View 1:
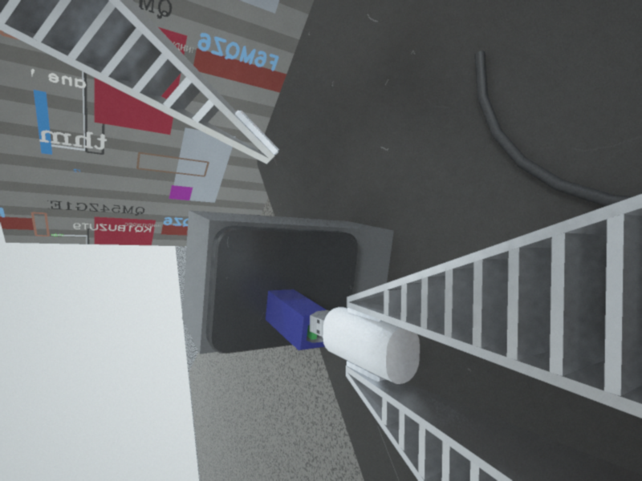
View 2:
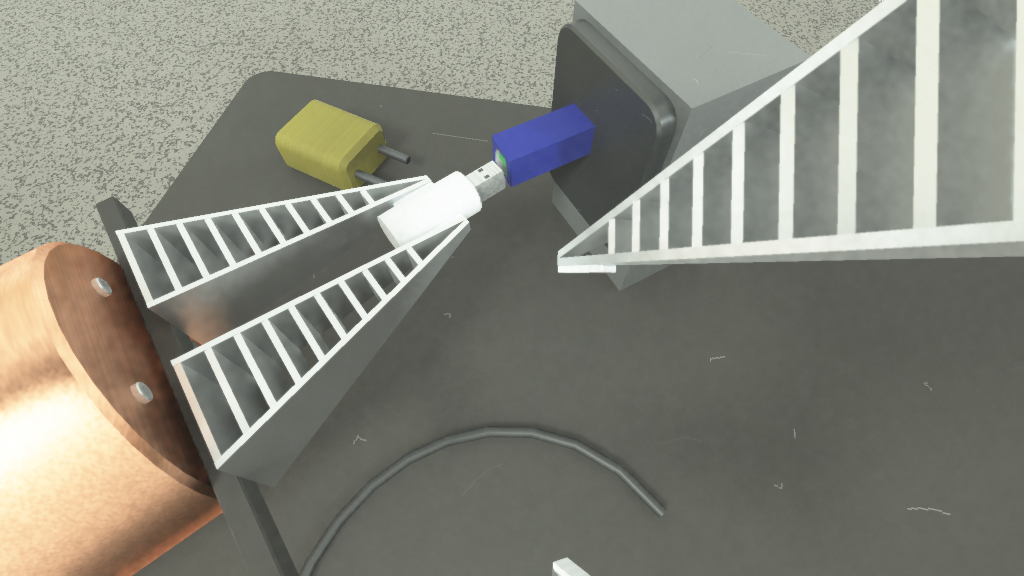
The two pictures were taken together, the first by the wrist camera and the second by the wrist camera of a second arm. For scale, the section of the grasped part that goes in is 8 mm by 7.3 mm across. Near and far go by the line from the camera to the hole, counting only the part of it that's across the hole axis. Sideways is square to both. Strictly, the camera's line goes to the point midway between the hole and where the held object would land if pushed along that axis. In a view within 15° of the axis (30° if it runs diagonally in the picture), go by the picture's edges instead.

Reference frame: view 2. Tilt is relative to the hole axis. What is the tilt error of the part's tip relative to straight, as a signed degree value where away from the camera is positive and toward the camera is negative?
+4.7°
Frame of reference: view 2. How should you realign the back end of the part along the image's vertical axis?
Tilt it up
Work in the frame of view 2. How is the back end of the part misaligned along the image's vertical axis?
Tilted down
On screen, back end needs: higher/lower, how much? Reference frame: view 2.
Higher, 7.5°
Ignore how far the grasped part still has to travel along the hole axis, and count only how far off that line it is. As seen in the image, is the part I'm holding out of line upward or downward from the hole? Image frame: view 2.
downward
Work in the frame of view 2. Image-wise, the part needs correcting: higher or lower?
Higher
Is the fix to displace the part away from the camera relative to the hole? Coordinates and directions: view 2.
Yes
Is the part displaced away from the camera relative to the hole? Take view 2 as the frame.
No
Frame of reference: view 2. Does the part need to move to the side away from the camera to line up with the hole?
Yes
